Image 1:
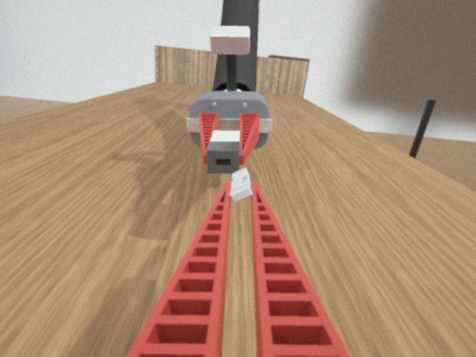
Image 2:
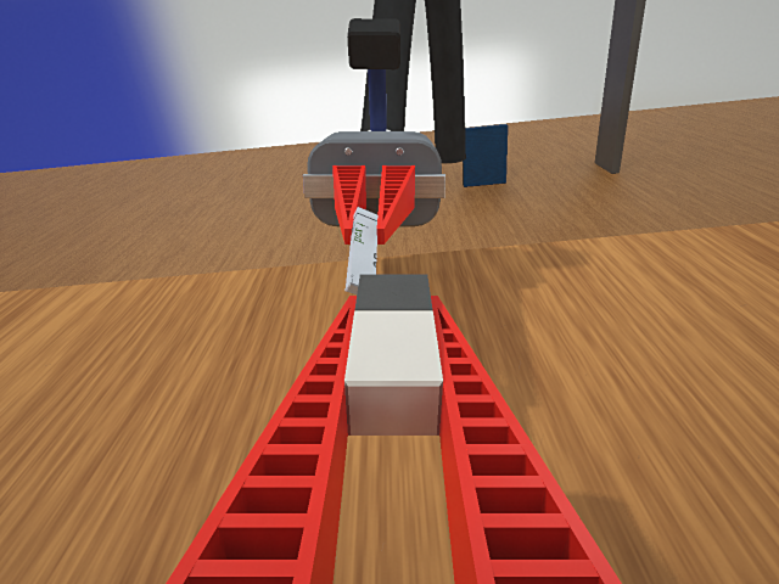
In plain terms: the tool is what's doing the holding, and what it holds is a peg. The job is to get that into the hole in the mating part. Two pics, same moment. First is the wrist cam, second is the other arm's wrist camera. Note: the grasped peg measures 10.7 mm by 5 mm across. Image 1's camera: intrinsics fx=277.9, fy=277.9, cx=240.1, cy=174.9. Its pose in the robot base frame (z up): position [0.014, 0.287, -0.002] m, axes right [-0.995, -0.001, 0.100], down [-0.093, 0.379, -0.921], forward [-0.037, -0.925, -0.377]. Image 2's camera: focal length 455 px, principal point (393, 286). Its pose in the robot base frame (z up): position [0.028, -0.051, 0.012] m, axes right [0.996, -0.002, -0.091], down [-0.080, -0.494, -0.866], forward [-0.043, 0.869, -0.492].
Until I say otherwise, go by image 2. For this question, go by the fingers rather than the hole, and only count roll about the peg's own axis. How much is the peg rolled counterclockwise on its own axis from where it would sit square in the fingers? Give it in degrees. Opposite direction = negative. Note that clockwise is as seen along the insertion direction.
26.2
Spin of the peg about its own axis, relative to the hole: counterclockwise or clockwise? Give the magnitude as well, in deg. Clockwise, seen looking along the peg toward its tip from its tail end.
Counterclockwise, 26.2 degrees
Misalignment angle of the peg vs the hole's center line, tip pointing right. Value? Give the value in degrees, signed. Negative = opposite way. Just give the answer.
1.3
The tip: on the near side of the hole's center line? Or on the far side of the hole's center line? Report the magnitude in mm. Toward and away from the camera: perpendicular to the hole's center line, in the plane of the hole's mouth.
Far side, 5 mm
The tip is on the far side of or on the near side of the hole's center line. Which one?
Far side
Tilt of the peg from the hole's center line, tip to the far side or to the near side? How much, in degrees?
Far side, 12.0 degrees
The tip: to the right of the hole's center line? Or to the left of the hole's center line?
Left
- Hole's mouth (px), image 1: (223, 162)
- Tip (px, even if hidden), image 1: (240, 173)
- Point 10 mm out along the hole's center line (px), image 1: (222, 167)
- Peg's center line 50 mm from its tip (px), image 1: (241, 191)
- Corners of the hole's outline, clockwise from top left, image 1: (215, 159), (230, 159), (230, 165), (215, 165)
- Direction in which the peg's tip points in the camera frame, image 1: [-0.01, -0.20, 0.98]
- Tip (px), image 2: (360, 292)
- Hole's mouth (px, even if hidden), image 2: (393, 297)
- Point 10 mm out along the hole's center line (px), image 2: (393, 284)
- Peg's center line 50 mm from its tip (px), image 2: (365, 222)
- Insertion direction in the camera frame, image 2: [0.00, 0.47, -0.88]
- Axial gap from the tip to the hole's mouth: 11 mm
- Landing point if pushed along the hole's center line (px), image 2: (358, 306)
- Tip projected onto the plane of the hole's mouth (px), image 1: (240, 167)
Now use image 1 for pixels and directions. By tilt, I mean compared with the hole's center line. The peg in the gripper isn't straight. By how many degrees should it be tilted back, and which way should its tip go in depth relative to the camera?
12.0°, tip toward the camera
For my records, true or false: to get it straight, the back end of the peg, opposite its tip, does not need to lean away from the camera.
False
